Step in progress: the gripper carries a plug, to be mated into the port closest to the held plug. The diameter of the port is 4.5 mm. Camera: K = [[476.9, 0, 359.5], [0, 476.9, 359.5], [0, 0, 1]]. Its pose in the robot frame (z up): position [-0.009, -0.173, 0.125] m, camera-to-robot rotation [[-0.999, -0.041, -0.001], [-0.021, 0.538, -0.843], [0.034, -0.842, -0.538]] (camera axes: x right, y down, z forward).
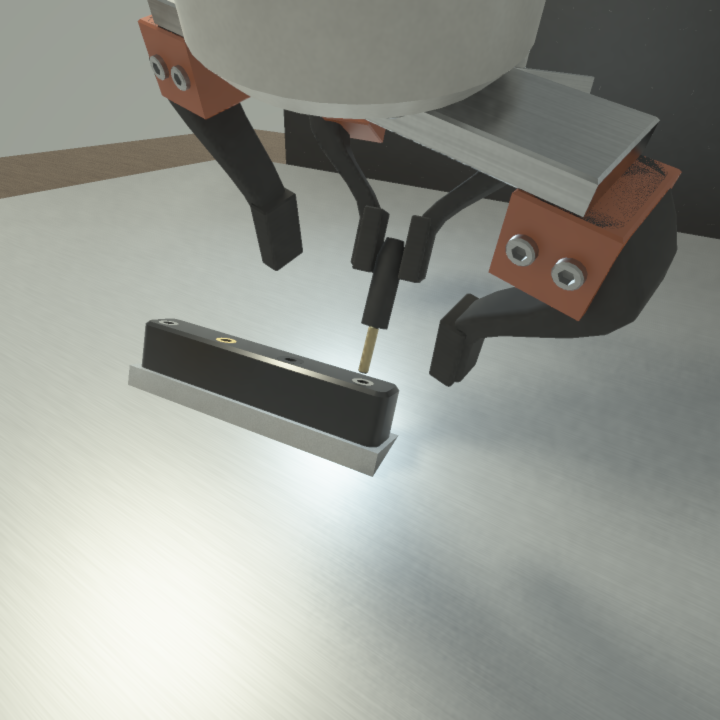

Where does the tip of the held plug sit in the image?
(362, 372)

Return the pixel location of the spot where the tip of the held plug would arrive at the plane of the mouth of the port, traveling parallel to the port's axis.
(361, 377)

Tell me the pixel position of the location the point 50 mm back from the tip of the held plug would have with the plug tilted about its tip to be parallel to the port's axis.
(389, 238)

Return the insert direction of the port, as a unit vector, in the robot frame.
[0.15, 0.33, -0.93]

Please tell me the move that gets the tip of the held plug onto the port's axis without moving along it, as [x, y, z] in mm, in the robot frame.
[-0.4, 5.2, 1.8]

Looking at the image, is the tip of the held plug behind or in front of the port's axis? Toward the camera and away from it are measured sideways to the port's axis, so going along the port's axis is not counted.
Behind

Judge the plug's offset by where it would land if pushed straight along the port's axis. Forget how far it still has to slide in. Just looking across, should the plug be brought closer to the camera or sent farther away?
closer

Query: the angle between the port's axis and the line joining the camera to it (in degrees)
75°

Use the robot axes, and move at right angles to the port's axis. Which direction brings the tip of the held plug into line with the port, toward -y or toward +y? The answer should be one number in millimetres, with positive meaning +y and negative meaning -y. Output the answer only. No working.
5.2

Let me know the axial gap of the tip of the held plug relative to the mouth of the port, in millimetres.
2.0 mm

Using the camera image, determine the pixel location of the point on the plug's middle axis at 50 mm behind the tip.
(395, 240)

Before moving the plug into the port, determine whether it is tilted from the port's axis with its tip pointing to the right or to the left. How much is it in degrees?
Left, 2°

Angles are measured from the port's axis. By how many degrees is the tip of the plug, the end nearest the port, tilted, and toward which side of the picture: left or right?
2° to the left

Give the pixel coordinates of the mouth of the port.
(362, 381)

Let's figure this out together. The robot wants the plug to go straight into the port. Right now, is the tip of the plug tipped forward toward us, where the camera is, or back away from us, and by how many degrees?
Forward toward us, 4 degrees.

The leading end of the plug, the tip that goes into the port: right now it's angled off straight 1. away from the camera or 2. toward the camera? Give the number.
2

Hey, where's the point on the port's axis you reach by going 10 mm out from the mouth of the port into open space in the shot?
(368, 355)
